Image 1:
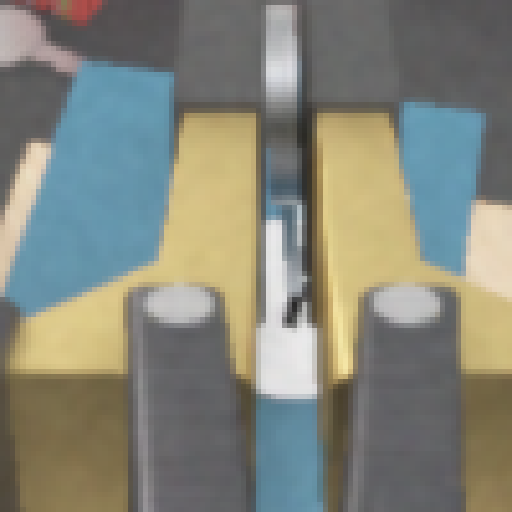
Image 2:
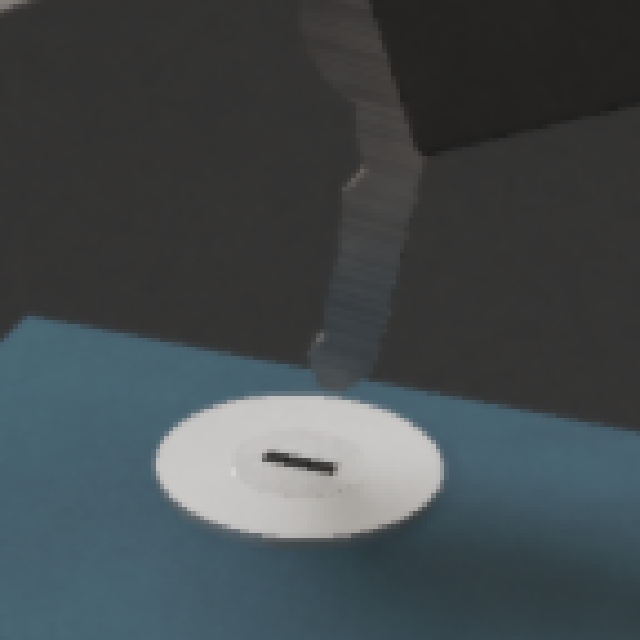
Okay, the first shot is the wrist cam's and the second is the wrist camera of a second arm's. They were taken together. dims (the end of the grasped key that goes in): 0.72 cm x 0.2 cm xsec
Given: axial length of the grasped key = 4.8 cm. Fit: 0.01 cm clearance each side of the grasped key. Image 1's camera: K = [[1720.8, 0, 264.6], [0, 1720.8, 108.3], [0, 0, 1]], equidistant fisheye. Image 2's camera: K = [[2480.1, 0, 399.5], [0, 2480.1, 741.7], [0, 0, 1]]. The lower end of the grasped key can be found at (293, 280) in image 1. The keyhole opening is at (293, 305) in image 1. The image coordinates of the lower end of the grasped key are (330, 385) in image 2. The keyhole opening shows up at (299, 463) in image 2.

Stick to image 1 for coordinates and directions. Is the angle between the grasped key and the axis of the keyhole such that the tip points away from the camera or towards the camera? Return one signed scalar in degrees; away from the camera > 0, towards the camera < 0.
10.0
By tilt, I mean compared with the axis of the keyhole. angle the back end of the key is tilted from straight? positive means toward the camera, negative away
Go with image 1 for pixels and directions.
+10.0°
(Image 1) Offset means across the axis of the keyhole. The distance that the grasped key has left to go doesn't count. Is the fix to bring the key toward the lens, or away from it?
Away from the lens, 2.8 mm.
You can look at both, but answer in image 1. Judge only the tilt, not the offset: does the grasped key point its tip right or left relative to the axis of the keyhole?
right
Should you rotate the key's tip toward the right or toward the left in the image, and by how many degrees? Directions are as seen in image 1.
Toward the left, 2.1°
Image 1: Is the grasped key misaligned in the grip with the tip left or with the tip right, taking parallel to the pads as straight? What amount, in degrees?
right, 2.3°
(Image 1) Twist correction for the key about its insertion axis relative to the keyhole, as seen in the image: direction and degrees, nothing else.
clockwise 9.9°
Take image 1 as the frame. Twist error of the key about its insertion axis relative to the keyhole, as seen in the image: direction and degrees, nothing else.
counterclockwise 9.9°
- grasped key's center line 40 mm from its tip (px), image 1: (283, 95)
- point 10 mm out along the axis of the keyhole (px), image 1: (294, 255)
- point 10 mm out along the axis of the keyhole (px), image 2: (301, 370)
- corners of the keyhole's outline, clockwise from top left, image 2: (267, 450), (339, 465), (332, 475), (259, 461)
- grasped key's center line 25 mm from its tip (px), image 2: (384, 146)
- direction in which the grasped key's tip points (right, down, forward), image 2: [-0.21, 0.75, 0.63]
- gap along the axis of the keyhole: 8.8 mm
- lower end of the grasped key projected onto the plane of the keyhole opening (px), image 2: (328, 467)
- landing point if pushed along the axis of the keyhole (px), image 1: (292, 323)
